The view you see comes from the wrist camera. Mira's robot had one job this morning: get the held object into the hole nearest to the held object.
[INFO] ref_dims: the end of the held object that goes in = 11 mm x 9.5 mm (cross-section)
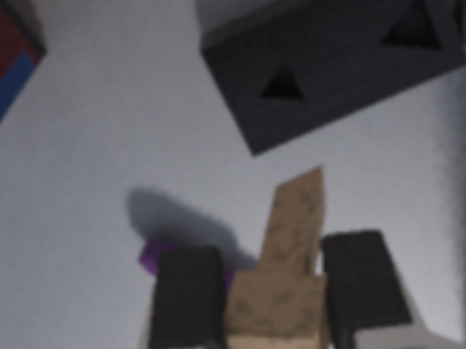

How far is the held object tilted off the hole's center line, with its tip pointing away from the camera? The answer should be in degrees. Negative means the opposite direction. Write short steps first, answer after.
Tip at [308, 186]
30 mm back along its center line: [286, 299]
If it were straight, that would be at [325, 265]
The difference has a component of 30.6 px away from the camera
At about 5.18 px/mm, that's 30.6 / 5.18 = 5.9 mm
Its rear end leans asin(5.9 / 30) = 11° that way, so its tip points toward the camera
Answer: -11
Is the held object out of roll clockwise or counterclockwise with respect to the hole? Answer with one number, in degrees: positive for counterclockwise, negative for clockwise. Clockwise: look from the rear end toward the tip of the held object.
-19
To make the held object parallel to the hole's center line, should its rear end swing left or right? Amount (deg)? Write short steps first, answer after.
Tip at [308, 186]
30 mm back along its center line: [286, 299]
If it were straight, that would be at [325, 265]
The difference has a component of 45.5 px left
At about 6.1 px/mm, that's 45.5 / 6.1 = 7.5 mm
Its rear end leans asin(7.5 / 30) = 14° that way, so its tip points right
Answer: right, 14 deg
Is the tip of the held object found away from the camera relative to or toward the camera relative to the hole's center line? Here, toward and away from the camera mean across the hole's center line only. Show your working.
Tip at [308, 186], hole at [283, 86]
Gap along the axis ≈ 45.8 mm
Pushed straight in, it lands at [291, 106]
Its miss has a component of 21.4 px away from the camera
Scale that way ≈ 3.92 px/mm
Offset = 21.4 / 3.92 = 5.5 mm
Answer: away
